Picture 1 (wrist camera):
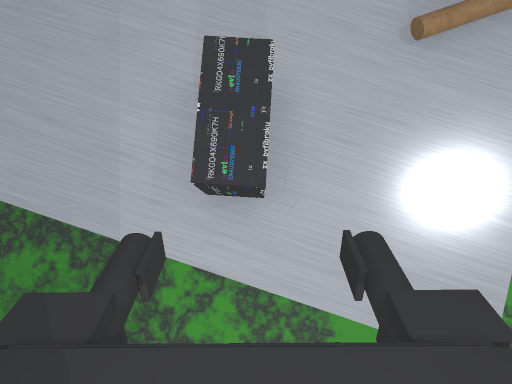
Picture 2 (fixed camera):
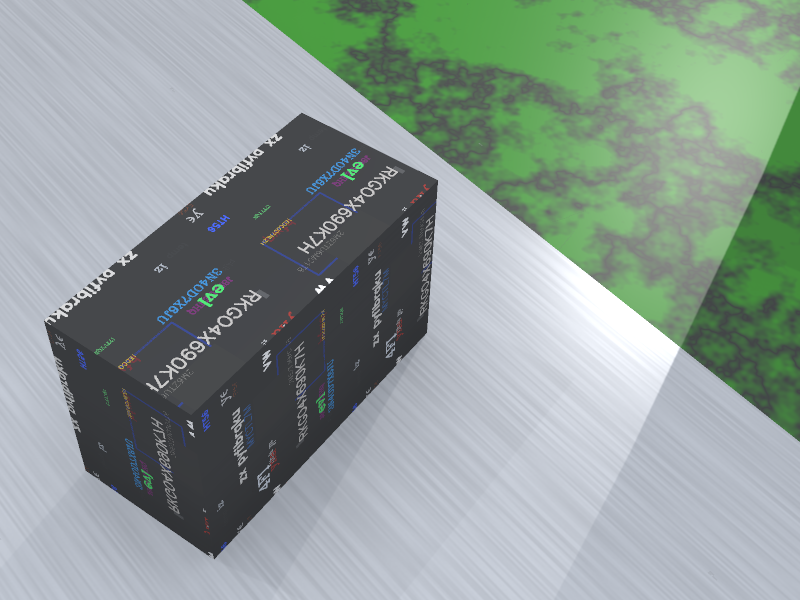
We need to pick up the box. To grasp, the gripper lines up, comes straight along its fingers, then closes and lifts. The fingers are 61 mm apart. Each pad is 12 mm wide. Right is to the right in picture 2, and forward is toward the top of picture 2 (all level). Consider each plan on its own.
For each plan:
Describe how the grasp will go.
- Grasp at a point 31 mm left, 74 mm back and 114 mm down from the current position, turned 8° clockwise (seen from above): It's held firmly, and lifts cleanly.
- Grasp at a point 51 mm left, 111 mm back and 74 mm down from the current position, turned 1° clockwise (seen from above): The fingers miss it, and close on air.
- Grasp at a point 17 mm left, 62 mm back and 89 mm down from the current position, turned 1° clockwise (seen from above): The fingers miss it, and close on air.
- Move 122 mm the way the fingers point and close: A finger hits the box on the way in.
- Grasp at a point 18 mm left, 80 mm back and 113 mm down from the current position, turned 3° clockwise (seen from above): A finger hits the box on the way in.
